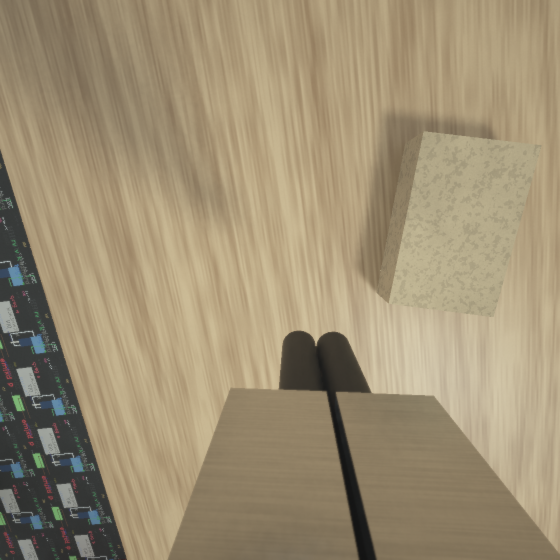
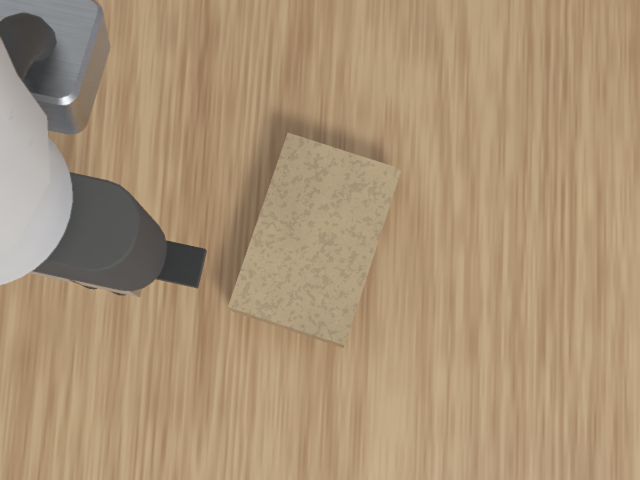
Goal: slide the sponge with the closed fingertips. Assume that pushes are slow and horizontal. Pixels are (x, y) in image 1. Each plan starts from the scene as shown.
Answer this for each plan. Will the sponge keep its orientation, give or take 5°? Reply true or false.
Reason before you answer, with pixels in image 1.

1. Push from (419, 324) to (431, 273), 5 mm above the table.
Center of mass: (448, 228)
The line of the push goes through the center of mass.
That leaves almost no lever to turn it.
Answer: true

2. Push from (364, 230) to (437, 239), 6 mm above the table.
Center of mass: (448, 228)
Looking along the push, its line passes 7 mm right of the center of mass.
Pushing on the right turns it counterclockwise.
Answer: false

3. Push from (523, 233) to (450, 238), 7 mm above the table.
Center of mass: (448, 228)
Looking along the push, its line passes 7 mm left of the center of mass.
Pushing on the left turns it clockwise.
Answer: false
